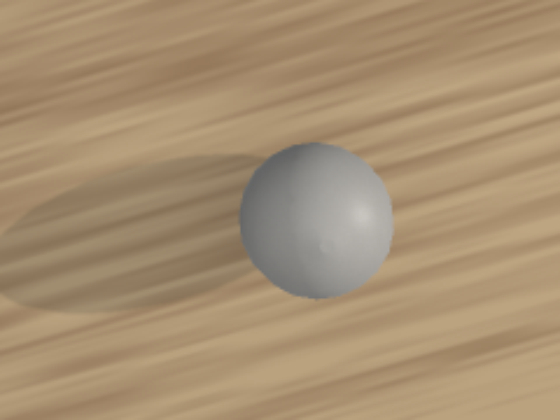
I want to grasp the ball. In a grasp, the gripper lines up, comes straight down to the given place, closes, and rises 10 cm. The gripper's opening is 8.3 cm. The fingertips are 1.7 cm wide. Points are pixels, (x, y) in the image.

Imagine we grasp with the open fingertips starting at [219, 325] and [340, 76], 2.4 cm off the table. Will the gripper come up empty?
No
